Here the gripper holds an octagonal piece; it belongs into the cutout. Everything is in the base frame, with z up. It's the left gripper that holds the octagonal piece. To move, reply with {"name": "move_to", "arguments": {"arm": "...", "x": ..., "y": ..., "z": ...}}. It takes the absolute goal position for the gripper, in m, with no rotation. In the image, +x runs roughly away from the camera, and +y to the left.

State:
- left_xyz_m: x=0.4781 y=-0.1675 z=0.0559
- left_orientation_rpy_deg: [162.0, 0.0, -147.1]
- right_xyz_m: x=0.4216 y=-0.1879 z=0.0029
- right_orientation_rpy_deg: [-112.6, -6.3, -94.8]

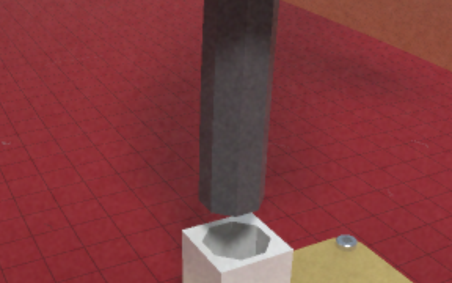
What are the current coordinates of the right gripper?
x=0.4216 y=-0.1879 z=0.0029
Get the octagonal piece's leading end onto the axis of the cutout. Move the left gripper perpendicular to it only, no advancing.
{"name": "move_to", "arguments": {"arm": "left", "x": 0.4744, "y": -0.1691, "z": 0.0559}}
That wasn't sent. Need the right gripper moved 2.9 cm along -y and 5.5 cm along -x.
{"name": "move_to", "arguments": {"arm": "right", "x": 0.3666, "y": -0.2169, "z": 0.0029}}
